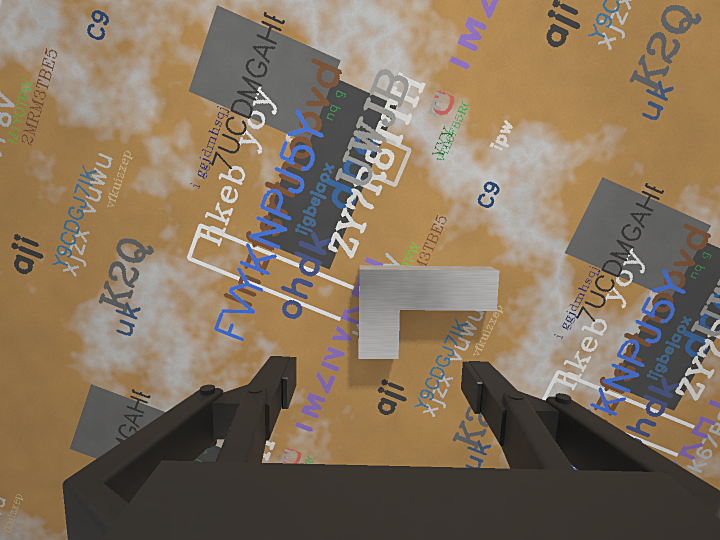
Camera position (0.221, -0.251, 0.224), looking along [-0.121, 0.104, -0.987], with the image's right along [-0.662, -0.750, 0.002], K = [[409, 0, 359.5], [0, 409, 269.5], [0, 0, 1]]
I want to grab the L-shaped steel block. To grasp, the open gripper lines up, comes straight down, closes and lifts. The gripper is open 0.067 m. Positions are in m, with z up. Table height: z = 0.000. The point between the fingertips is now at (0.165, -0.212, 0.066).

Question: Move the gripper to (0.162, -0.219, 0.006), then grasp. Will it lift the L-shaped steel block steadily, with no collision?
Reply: Yes
